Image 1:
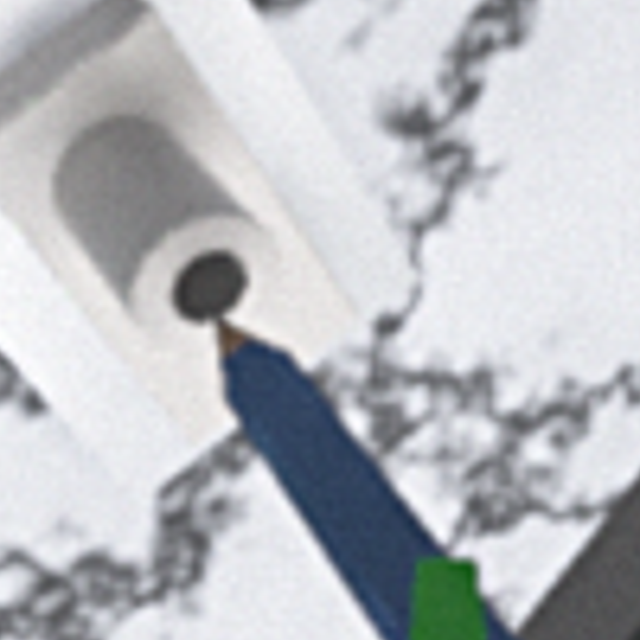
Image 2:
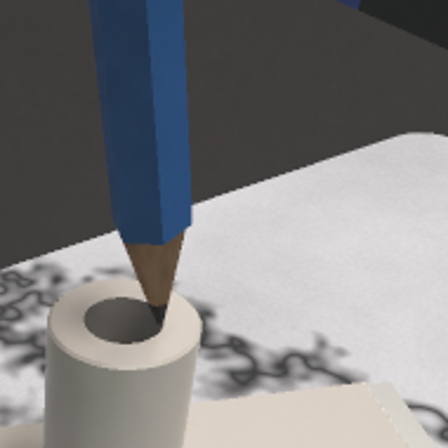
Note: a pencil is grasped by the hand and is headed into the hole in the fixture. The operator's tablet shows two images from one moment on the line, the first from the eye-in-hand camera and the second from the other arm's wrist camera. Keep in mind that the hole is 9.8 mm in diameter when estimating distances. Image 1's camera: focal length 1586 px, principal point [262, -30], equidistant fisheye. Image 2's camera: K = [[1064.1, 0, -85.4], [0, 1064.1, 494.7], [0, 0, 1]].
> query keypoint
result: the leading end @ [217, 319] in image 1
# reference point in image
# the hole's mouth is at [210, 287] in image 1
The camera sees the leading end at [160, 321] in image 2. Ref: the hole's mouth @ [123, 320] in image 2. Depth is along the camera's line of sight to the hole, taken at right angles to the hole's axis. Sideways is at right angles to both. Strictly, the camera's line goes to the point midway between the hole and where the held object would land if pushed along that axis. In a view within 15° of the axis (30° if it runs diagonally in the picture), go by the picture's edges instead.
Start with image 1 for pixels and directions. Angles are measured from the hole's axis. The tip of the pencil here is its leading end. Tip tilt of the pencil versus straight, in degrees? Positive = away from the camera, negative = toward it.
+10°
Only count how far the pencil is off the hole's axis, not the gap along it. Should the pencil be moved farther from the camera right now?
No
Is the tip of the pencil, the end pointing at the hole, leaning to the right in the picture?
Yes
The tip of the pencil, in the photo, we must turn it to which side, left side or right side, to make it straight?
left
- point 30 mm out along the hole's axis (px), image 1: [330, 426]
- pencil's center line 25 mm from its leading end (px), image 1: [284, 415]
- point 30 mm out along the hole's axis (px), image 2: [145, 83]
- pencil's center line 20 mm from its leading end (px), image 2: [149, 183]
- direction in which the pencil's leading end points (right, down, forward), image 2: [0.23, 0.64, 0.73]
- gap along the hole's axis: 0.2 mm
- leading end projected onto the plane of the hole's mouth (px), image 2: [159, 323]
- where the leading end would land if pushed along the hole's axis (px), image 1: [216, 318]
